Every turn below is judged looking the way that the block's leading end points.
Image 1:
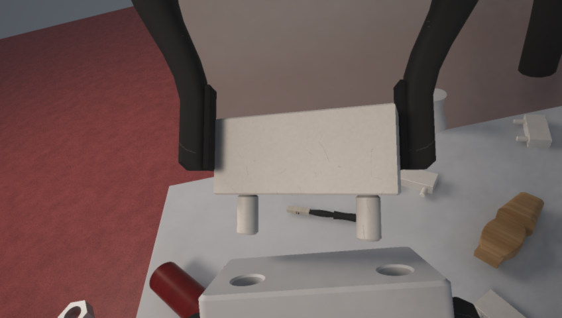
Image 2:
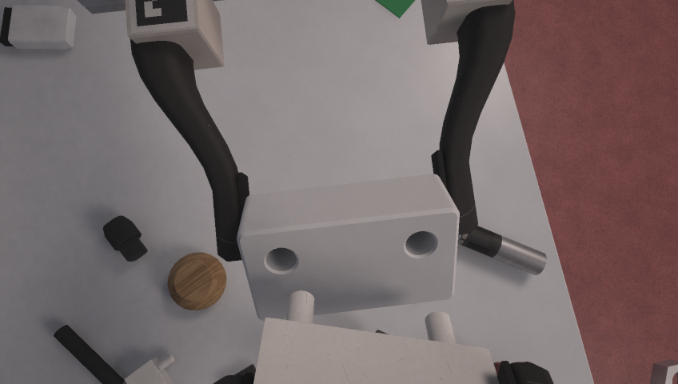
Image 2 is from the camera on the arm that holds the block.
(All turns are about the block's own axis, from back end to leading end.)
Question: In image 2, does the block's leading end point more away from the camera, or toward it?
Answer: Away
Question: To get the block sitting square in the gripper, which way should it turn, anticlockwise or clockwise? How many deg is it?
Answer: 17.4° anticlockwise
